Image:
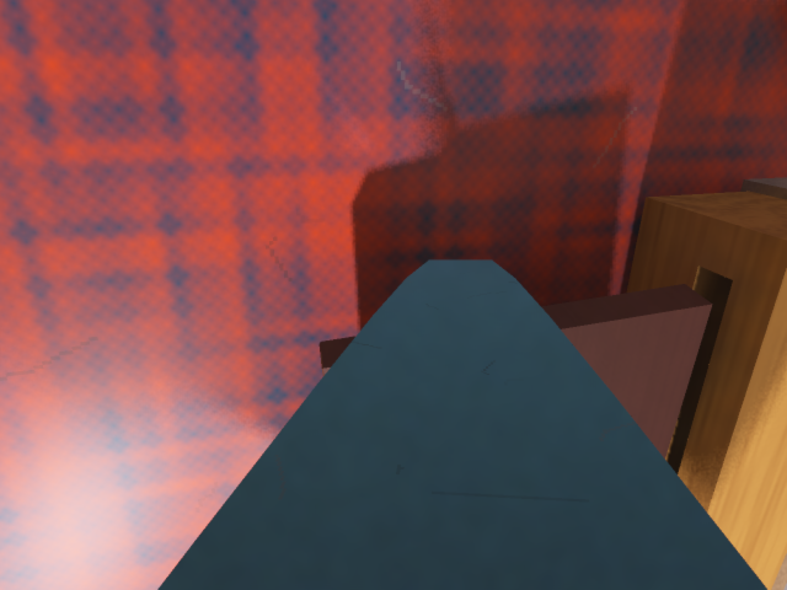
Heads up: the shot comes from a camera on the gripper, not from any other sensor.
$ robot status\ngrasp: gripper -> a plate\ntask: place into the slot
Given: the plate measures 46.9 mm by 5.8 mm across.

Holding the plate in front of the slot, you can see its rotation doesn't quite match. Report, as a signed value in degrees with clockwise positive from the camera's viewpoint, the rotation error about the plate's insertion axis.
+7 degrees
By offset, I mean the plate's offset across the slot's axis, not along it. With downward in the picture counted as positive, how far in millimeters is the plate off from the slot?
+1.1 mm
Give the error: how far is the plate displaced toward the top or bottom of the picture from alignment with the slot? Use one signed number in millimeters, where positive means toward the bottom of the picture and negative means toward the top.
+1.1 mm
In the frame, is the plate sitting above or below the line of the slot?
Below
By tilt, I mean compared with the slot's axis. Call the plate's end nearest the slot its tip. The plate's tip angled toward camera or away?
toward
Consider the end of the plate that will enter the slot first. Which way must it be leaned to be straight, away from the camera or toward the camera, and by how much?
Away from the camera, 8°
